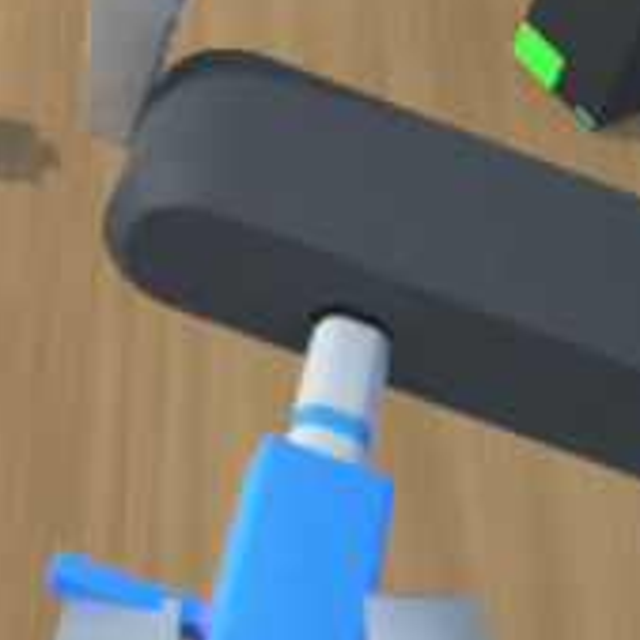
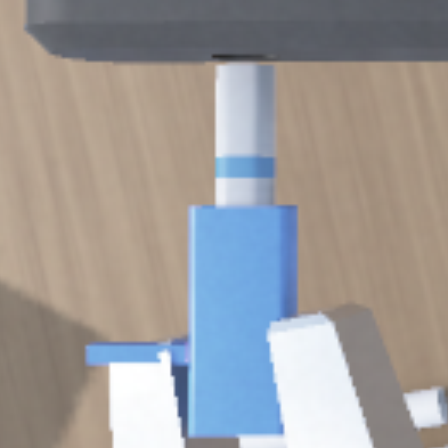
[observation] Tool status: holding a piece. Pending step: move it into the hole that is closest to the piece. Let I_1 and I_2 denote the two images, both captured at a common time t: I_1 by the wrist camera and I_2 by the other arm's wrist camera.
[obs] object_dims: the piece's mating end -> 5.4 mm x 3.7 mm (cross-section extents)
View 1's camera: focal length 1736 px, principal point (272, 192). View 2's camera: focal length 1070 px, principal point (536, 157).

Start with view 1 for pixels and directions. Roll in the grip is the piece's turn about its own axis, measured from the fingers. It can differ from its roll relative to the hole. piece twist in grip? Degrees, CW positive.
+18°
